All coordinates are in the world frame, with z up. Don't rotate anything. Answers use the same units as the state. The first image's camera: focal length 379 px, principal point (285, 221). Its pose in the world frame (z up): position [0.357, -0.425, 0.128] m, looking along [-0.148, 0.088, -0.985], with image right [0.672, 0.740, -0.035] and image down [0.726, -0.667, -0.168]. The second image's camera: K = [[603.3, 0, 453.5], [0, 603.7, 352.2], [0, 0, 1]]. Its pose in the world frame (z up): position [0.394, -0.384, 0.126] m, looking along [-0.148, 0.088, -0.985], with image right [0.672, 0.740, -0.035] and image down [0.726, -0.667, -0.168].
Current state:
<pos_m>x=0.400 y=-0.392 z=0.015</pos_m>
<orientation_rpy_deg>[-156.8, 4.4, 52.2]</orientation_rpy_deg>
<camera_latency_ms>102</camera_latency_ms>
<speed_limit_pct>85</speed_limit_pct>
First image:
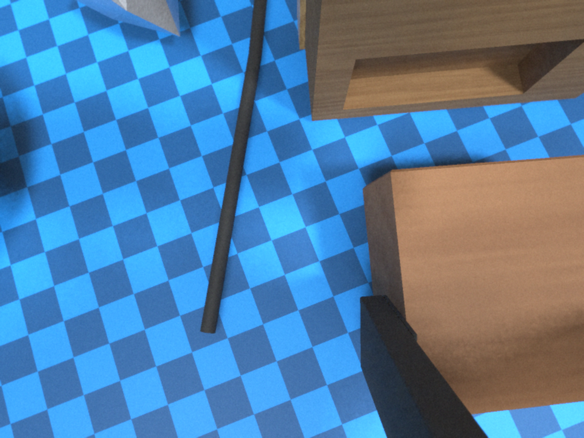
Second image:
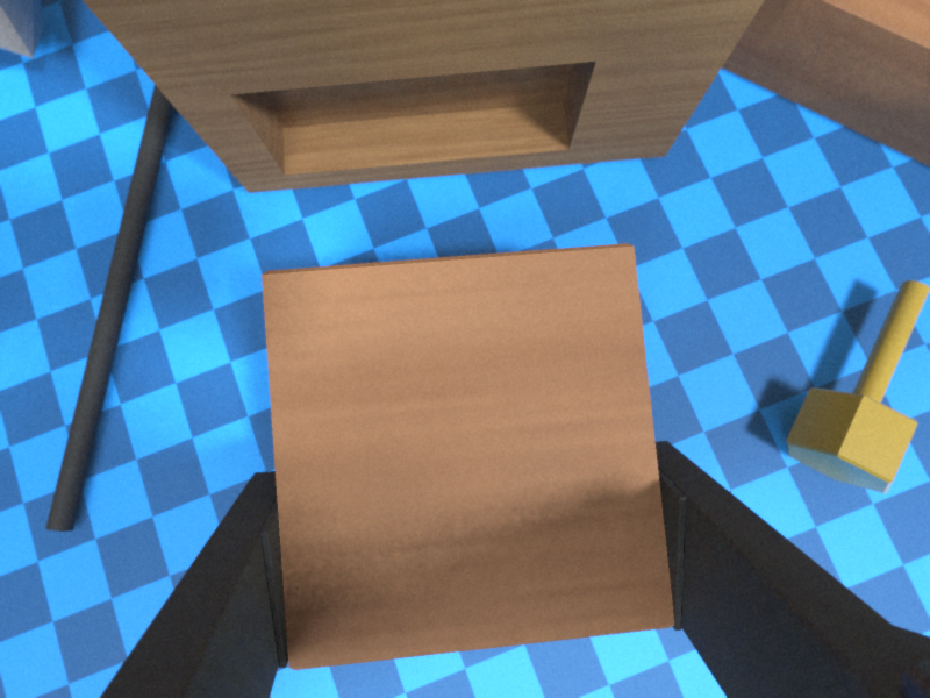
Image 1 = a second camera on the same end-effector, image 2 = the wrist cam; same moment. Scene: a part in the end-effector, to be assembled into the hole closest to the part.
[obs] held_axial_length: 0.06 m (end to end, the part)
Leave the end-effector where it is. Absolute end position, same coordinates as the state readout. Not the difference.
x=0.400 y=-0.392 z=0.015
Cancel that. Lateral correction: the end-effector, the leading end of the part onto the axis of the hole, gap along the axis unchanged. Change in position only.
x=-0.002 y=-0.002 z=0.000
